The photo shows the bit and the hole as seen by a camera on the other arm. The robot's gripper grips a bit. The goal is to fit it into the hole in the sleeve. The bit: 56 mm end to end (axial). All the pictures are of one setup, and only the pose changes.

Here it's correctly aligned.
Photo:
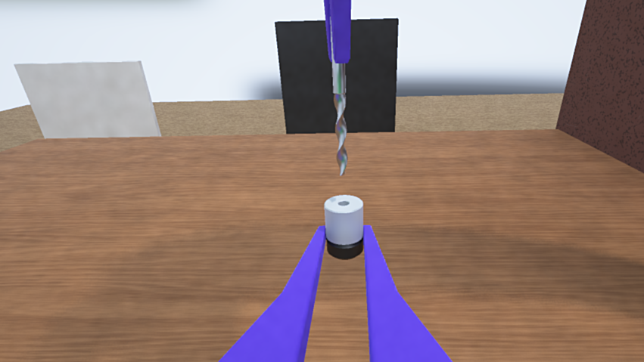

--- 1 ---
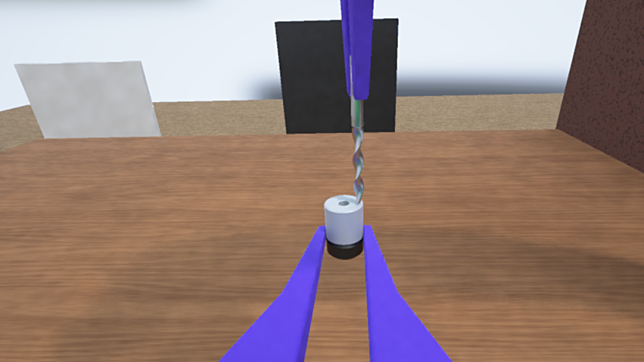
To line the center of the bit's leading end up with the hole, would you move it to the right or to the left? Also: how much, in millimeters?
Left, 6.2 mm
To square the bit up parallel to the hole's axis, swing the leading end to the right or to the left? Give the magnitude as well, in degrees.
0°
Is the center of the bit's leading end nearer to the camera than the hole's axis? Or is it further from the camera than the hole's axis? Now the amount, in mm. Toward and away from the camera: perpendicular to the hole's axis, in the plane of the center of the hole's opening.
Nearer, 0.8 mm
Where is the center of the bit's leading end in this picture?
[358, 201]
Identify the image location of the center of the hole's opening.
[343, 203]
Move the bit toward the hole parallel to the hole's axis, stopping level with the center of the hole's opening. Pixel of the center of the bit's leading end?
[358, 203]

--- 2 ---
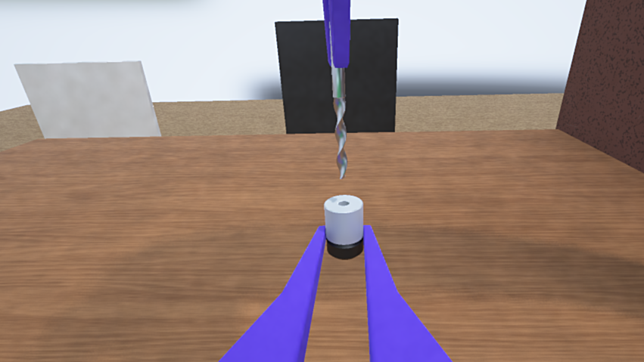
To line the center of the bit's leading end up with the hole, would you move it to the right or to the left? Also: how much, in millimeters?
0.0 mm
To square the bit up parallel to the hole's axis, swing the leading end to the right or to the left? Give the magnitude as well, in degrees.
0°
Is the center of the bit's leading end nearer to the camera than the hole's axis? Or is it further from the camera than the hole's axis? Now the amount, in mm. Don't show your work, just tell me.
0.0 mm
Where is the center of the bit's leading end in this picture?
[342, 177]
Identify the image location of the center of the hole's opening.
[343, 203]
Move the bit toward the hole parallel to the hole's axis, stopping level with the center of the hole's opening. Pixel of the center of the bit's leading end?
[343, 203]

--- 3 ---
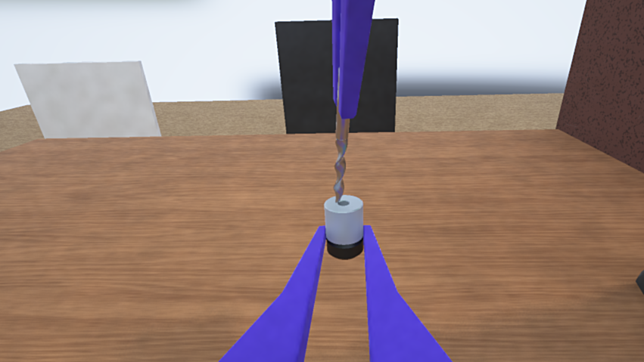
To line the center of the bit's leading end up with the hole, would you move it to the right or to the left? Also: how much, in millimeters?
Right, 2.3 mm
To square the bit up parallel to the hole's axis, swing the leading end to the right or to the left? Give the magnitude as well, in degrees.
Right, 4°
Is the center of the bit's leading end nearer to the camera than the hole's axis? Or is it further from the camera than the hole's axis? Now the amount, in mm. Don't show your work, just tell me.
Nearer, 0.4 mm
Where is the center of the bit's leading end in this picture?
[337, 199]
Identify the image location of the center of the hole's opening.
[343, 203]
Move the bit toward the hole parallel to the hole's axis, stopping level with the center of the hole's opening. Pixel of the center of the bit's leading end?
[338, 203]

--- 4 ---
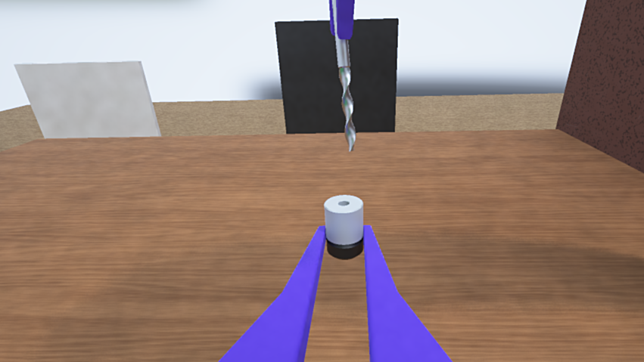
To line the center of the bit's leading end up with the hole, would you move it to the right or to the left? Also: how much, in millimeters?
Left, 3.9 mm
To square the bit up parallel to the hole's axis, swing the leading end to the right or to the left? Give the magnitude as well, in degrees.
Left, 4°
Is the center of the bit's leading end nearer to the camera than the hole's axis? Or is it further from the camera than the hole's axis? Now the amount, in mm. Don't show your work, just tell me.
Further, 3.0 mm
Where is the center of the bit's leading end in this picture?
[351, 150]
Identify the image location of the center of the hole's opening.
[343, 203]
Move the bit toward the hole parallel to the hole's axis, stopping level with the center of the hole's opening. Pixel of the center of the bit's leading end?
[352, 199]

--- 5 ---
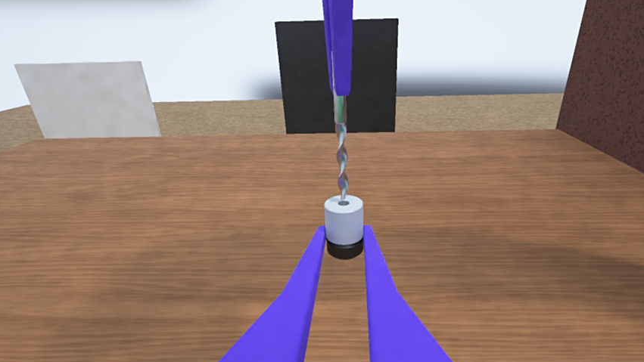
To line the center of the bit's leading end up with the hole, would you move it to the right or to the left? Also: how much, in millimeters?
0.0 mm
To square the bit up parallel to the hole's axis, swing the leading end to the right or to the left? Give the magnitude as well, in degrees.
0°
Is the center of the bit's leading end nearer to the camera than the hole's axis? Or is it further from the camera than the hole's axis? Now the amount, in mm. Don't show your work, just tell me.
Nearer, 0.1 mm
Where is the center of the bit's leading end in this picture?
[343, 197]
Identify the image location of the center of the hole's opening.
[343, 203]
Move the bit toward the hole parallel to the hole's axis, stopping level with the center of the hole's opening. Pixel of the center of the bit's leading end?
[343, 203]

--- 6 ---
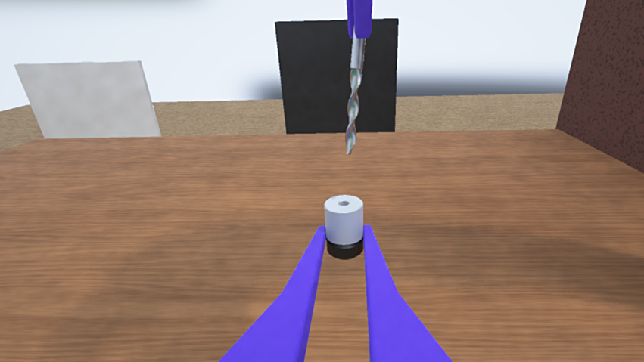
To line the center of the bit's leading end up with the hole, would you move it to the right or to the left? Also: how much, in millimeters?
Left, 2.9 mm
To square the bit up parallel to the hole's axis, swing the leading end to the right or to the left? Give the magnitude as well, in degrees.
Right, 6°
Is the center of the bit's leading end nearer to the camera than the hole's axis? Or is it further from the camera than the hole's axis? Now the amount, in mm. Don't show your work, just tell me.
Further, 0.8 mm
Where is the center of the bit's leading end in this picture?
[349, 153]
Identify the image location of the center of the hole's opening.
[343, 203]
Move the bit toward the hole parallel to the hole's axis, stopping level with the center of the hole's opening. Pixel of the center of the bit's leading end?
[350, 202]

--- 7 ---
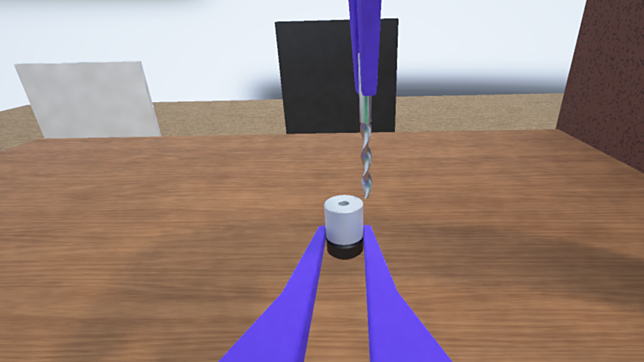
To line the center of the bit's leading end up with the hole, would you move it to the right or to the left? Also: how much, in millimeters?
Left, 9.7 mm
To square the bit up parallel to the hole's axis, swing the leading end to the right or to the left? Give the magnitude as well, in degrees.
Left, 1°
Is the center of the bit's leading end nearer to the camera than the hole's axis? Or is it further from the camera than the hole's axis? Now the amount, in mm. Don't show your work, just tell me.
Further, 2.7 mm
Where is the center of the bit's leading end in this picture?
[366, 196]
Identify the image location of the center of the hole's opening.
[343, 203]
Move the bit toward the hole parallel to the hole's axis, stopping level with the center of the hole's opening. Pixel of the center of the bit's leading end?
[366, 199]
